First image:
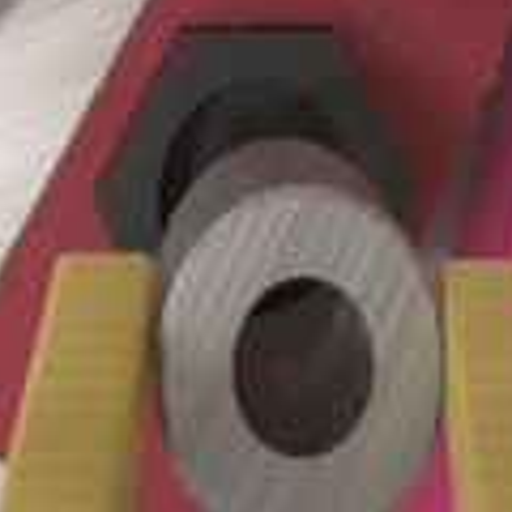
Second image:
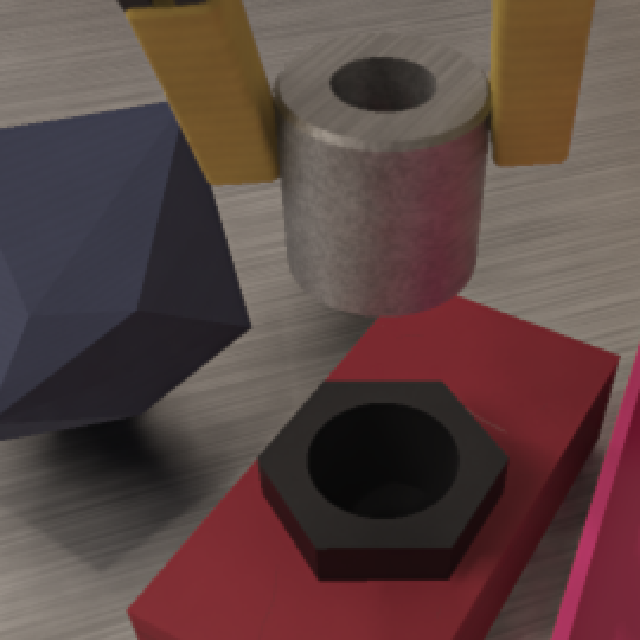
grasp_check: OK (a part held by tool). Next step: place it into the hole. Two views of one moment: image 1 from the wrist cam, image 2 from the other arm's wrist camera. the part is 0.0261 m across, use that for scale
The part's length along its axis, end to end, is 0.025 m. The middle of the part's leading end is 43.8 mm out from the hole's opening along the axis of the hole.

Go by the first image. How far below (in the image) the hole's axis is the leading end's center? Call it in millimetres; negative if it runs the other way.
0.1

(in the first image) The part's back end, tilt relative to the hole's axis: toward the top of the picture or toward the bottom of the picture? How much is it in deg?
0°
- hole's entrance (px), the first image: (255, 193)
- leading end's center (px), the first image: (279, 285)
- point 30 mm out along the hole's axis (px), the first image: (271, 250)
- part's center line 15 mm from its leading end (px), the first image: (293, 330)
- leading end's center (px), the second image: (382, 253)
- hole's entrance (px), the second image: (383, 458)
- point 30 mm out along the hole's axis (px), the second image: (382, 328)
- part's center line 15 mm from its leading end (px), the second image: (383, 156)
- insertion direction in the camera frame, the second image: [-0.02, 0.62, 0.78]
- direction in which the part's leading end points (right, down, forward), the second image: [-0.03, 0.62, 0.78]
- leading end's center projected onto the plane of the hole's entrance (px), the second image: (382, 458)
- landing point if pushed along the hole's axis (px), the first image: (255, 194)
